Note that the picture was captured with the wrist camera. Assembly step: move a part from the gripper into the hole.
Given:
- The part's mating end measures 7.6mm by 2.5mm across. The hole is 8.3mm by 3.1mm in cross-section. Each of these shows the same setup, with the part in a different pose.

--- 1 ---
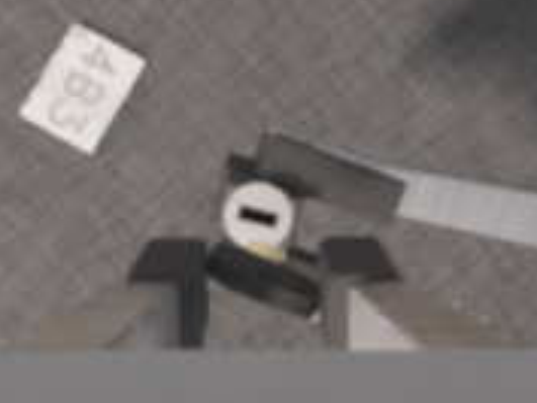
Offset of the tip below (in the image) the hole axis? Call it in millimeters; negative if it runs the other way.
3.0

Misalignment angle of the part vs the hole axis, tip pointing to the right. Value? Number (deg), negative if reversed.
1

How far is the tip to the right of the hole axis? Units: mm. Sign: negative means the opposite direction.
2.1

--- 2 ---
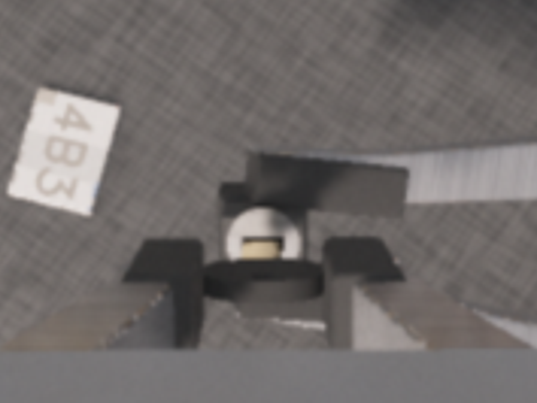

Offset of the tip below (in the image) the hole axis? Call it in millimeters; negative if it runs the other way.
0.0

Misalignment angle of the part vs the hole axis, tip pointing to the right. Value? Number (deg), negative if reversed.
0

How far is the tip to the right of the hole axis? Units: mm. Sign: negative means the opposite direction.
0.0

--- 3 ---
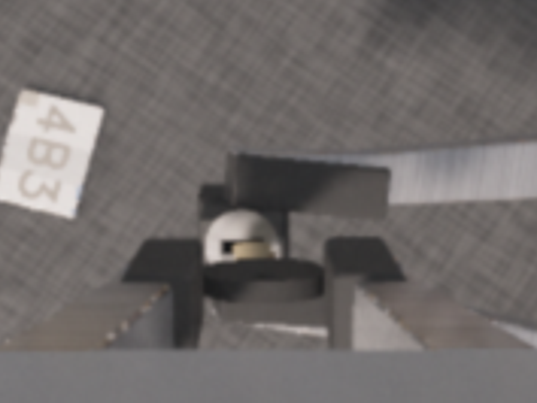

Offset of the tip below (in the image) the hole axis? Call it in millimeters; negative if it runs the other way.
0.2

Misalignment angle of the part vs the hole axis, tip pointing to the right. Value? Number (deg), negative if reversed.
-4

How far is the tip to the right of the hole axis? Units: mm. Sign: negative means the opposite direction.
2.1

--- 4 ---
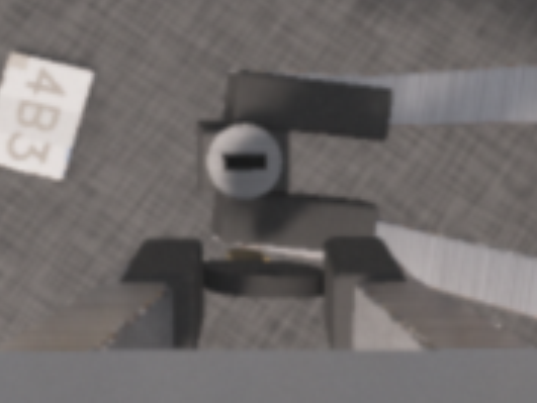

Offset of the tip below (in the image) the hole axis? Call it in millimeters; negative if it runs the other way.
17.2

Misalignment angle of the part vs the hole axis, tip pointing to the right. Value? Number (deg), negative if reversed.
-6

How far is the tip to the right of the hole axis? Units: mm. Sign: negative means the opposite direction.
-0.1

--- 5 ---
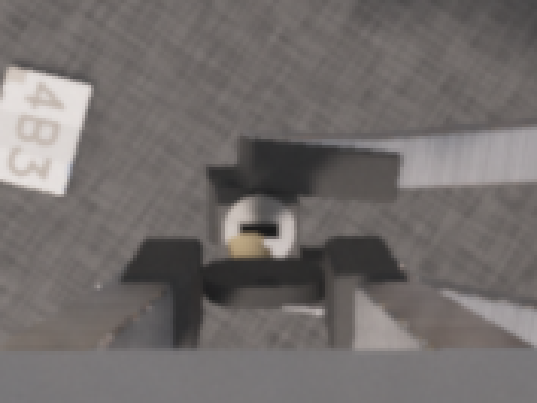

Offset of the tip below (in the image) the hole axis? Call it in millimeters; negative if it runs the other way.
0.7

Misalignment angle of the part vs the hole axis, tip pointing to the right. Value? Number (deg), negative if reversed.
-3

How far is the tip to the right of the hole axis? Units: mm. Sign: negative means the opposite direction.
-2.8

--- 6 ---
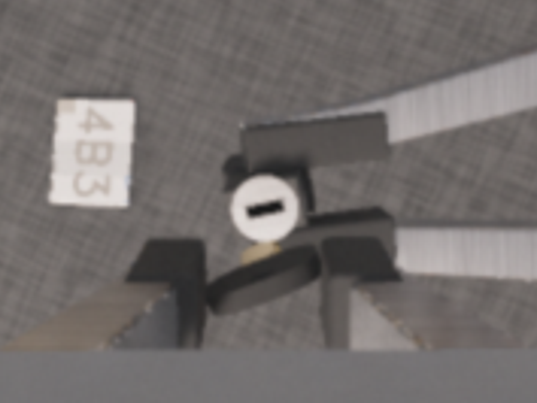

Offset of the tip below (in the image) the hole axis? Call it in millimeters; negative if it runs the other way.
2.1

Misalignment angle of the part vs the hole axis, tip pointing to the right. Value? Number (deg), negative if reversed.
-2

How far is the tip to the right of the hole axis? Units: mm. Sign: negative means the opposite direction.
0.7

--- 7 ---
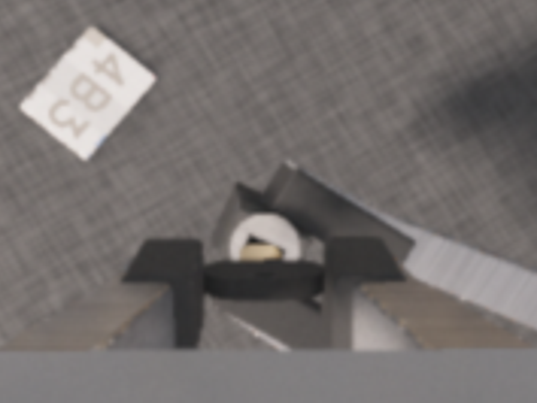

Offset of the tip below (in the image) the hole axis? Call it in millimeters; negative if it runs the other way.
-1.3

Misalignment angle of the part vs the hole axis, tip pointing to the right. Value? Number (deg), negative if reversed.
0

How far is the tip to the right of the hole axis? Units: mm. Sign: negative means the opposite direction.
-1.0

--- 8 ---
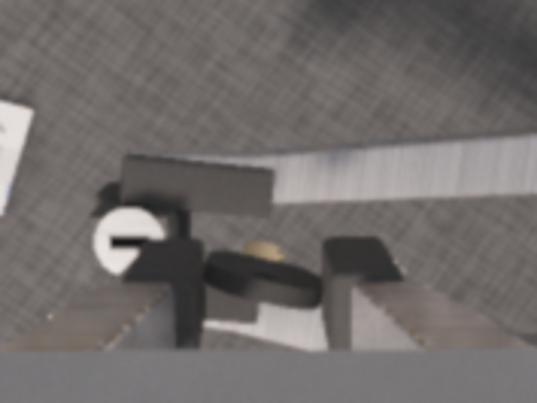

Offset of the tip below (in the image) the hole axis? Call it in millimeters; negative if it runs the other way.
-1.0

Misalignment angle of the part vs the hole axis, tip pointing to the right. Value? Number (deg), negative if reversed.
0

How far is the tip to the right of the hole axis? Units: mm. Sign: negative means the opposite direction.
26.4
